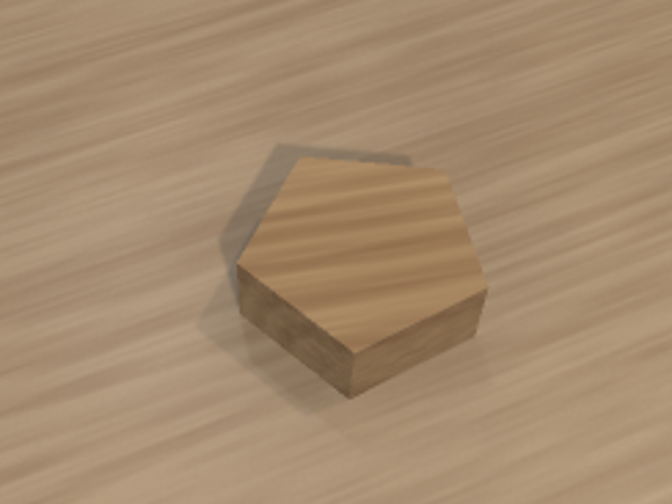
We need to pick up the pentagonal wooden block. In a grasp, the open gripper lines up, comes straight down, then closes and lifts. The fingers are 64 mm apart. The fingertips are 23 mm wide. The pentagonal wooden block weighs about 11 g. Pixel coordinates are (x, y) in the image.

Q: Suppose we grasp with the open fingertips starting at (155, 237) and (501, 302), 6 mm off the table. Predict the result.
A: It's held firmly, and lifts cleanly.
